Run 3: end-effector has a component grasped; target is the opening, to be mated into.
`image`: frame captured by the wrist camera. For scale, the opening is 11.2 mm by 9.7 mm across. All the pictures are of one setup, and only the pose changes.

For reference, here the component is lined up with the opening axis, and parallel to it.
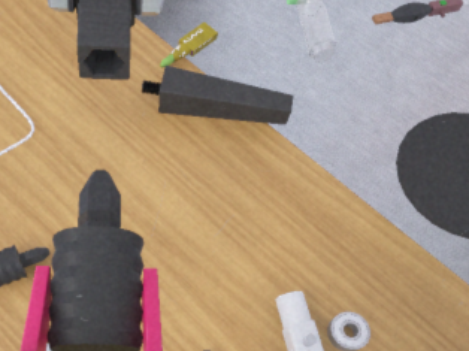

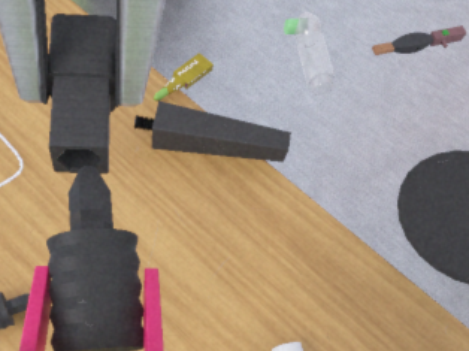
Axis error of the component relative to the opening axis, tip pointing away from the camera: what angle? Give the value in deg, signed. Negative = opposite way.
-4.3
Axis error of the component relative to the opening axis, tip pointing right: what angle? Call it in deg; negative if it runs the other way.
-5.4
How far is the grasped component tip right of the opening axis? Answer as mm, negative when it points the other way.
2
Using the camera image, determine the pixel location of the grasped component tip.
[88, 169]
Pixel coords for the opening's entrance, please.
[79, 160]

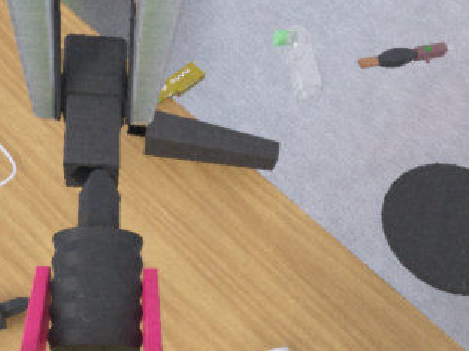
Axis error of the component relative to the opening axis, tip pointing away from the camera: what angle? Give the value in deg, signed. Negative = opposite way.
0.0
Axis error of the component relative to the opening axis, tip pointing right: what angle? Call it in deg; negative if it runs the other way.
-0.2
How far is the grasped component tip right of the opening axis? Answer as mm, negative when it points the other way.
2
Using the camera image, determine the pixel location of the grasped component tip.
[100, 173]
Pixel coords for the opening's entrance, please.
[91, 176]

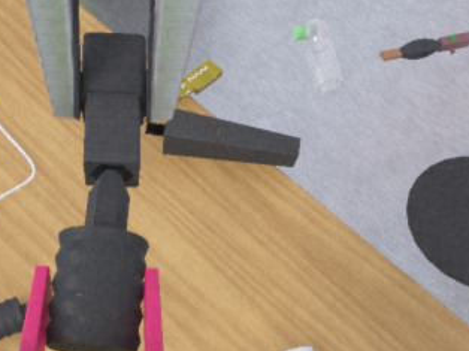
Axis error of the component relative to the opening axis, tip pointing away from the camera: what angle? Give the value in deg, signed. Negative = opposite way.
-0.4
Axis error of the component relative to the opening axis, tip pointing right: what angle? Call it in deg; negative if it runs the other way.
4.5
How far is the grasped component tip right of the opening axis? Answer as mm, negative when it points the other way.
0
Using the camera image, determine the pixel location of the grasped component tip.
[111, 173]
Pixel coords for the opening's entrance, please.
[111, 175]

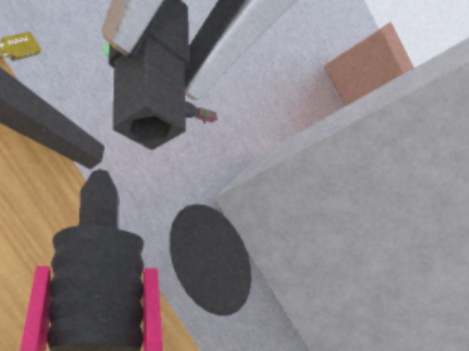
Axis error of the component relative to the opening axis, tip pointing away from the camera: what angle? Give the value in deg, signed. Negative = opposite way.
0.0
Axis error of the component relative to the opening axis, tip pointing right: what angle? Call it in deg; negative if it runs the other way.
0.0
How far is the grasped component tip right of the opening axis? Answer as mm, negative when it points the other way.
-12
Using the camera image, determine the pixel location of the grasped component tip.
[100, 173]
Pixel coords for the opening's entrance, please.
[149, 129]

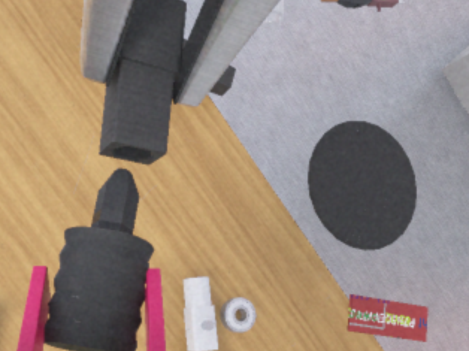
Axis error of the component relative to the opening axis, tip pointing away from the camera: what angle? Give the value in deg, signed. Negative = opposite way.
10.1
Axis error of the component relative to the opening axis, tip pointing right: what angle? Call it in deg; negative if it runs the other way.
4.8
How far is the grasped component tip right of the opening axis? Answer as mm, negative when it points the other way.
-2
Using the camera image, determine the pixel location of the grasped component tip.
[123, 172]
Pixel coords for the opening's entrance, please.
[131, 154]
